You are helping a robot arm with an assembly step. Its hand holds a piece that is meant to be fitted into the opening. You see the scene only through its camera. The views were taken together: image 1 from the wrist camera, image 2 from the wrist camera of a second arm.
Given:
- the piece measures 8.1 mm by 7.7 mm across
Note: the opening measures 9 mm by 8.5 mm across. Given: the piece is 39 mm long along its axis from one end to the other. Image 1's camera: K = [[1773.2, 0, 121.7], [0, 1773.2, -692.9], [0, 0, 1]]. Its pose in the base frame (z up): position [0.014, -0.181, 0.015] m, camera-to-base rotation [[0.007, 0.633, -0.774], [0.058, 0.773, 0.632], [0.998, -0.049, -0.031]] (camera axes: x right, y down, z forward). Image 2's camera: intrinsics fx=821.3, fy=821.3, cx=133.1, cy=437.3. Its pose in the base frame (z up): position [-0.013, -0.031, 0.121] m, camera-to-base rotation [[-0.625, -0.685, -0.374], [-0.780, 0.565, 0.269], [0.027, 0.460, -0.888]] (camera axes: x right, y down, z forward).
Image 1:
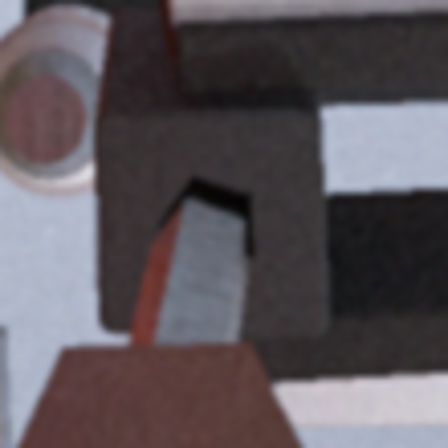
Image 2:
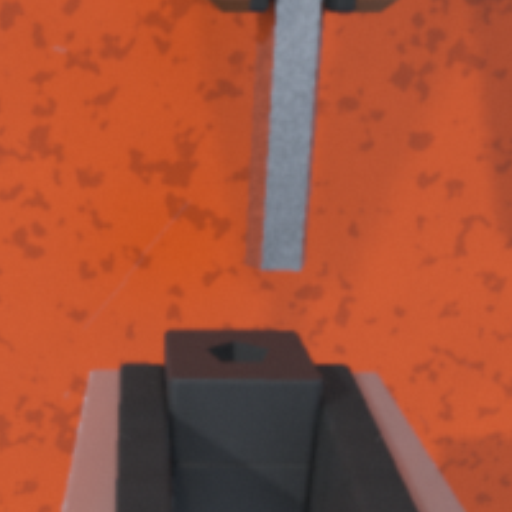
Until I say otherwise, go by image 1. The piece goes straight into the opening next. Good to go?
No. Swing the piece's tail end 6° right, pivoting on its tip. Shift the piece 0.6 mm right and 4.3 mm away from the camera. Then push it straight in.
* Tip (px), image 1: (203, 248)
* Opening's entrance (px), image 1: (210, 225)
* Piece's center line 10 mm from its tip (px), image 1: (190, 318)
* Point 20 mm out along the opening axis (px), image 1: (210, 359)
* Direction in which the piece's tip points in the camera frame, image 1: [0.15, -0.01, 0.99]
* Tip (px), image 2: (276, 266)
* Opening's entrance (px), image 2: (238, 352)
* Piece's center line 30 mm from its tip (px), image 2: (292, 14)
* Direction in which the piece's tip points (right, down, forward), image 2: [0.00, 0.94, 0.35]
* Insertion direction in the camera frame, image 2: [-0.01, 0.90, 0.44]
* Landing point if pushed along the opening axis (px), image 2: (269, 351)
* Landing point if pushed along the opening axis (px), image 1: (203, 176)
